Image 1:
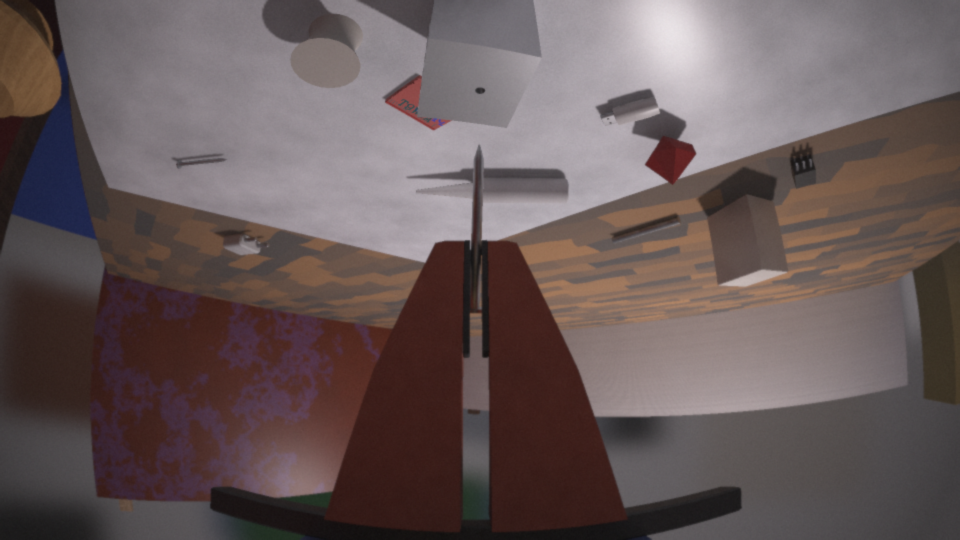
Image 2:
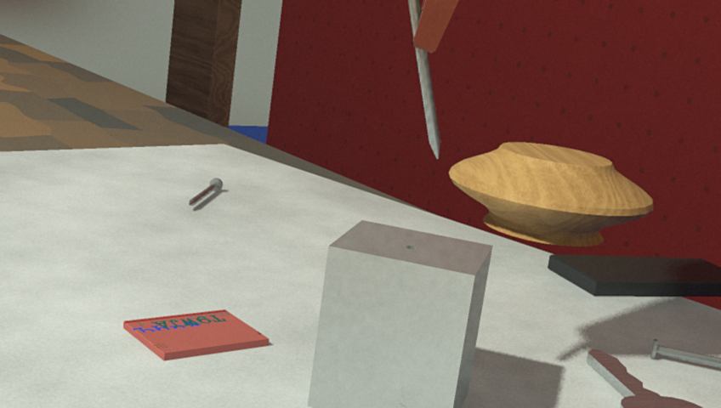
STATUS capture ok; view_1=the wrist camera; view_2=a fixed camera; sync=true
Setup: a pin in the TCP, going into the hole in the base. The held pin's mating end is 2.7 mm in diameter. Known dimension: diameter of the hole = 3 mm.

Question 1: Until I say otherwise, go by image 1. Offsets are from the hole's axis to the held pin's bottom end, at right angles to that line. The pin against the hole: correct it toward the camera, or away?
away
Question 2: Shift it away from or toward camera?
Away
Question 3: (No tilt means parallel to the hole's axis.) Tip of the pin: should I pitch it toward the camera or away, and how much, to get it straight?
Away, 17°
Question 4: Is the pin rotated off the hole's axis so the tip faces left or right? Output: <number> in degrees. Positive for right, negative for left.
1
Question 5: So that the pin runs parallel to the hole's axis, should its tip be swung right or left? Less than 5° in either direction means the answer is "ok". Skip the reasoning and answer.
ok
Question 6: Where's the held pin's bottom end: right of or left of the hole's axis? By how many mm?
Left, 0.1 mm
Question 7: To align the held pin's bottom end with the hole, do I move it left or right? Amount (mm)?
Right, 0.1 mm
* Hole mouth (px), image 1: (480, 90)
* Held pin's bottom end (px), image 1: (479, 144)
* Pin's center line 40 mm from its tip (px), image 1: (474, 299)
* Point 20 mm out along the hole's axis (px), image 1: (479, 144)
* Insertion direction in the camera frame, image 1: [0.01, -0.96, 0.27]
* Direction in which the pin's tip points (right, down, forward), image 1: [0.03, -1.00, -0.03]
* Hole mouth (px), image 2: (409, 247)
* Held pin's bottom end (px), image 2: (437, 158)
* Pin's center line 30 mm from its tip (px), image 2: (418, 30)
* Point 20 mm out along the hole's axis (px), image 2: (422, 166)
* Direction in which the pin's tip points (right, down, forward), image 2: [0.16, 0.97, 0.19]
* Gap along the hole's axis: 22.2 mm
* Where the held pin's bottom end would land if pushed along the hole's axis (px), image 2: (423, 249)
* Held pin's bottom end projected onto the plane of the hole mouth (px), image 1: (480, 83)
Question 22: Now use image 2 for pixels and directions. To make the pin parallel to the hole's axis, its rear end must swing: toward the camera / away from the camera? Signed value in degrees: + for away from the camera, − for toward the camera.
0
